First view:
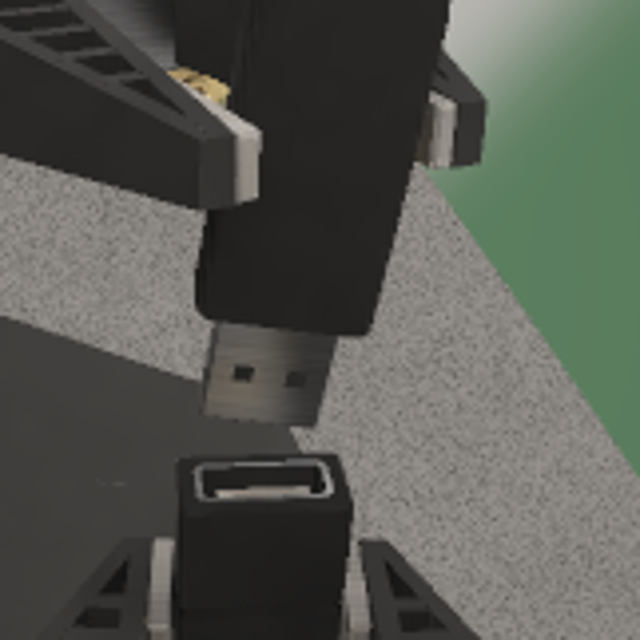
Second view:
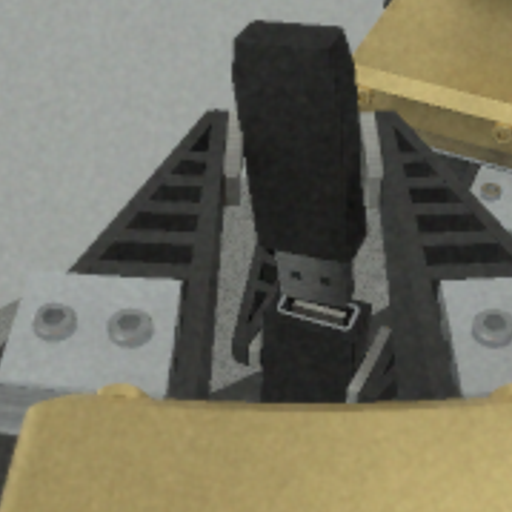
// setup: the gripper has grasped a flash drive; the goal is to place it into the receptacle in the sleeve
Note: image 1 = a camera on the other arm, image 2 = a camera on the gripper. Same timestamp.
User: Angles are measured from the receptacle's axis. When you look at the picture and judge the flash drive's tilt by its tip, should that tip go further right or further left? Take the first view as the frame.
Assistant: The tip should go further right.
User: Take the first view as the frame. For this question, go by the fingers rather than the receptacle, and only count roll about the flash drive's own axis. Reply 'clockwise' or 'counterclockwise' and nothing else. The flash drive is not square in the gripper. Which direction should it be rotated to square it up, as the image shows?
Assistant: counterclockwise
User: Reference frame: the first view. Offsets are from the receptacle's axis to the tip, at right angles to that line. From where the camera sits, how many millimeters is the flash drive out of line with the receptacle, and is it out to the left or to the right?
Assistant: 1.0 mm, to the left
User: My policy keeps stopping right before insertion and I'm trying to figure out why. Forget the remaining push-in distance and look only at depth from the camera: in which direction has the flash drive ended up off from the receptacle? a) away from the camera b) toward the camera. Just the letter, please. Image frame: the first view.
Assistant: a
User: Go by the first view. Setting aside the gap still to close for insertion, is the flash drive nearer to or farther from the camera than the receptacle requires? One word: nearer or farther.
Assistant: farther
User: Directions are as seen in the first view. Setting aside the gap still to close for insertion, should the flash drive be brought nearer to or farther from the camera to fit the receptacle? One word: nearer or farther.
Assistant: nearer
